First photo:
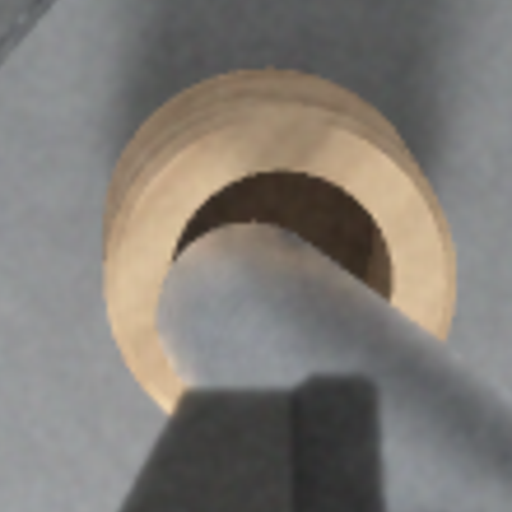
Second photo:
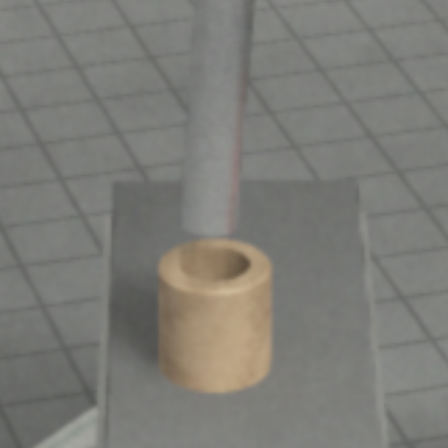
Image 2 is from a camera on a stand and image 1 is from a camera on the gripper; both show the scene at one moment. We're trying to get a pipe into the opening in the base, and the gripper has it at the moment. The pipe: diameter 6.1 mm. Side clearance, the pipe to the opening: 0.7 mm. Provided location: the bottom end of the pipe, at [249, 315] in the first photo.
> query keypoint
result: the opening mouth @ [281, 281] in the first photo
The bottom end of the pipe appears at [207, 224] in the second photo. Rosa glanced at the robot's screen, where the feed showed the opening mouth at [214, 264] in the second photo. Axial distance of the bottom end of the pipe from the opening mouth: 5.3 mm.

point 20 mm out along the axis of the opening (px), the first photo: [311, 380]
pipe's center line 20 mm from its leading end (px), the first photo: [354, 409]
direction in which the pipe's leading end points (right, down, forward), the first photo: [-0.21, -0.19, 0.96]
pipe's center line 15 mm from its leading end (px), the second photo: [218, 89]
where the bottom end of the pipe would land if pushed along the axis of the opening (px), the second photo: [207, 269]
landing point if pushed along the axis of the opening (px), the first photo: [243, 291]
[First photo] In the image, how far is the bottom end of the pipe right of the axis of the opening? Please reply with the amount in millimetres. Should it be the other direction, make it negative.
-1.3
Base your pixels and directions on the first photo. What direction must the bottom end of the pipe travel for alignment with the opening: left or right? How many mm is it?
1.3 mm right
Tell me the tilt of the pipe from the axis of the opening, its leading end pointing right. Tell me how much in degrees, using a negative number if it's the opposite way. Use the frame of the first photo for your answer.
-6.4
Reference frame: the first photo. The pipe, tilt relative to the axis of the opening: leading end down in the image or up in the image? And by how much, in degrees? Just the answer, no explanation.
0.9 degrees down
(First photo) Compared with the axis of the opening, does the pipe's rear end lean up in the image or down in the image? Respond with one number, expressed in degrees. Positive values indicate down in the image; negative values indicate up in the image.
-0.9
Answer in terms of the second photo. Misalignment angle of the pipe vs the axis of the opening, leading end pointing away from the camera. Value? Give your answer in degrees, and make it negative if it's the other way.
-5.0
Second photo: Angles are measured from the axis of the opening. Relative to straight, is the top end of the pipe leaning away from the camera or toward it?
It leans 5.0 degrees away from the camera.
